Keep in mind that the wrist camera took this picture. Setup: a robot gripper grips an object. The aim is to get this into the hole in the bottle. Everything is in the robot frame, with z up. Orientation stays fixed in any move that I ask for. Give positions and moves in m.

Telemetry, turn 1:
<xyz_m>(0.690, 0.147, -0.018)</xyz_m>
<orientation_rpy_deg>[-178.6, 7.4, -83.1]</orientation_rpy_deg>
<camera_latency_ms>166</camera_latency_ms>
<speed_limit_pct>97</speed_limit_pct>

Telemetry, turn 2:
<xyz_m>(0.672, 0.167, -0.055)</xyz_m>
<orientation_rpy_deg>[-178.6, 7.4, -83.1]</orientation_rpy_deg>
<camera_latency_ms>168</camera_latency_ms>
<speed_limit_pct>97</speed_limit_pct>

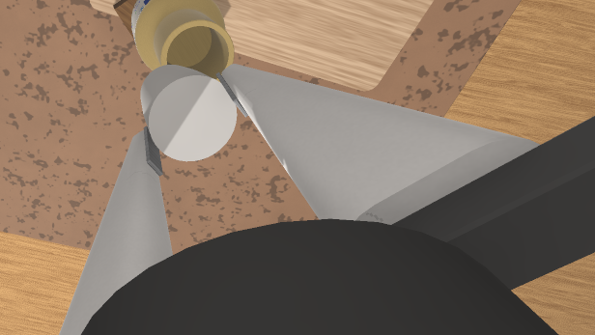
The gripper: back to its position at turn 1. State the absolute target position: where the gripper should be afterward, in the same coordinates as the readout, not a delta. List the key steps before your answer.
Now at (0.672, 0.167, -0.055)
Move by (0.018, -0.020, 0.037)
x: 0.672 + 0.018 = 0.690
y: 0.167 - 0.020 = 0.147
z: -0.055 + 0.037 = -0.018
=> (0.690, 0.147, -0.018)
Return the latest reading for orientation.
[-178.6, 7.4, -83.1]
